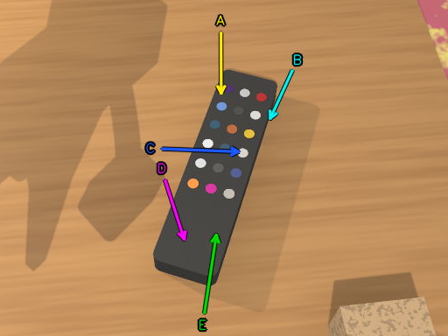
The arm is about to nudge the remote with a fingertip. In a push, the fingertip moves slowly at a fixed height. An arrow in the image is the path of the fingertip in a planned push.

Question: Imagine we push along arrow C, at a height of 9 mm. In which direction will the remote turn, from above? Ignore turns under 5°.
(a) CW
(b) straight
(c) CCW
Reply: a
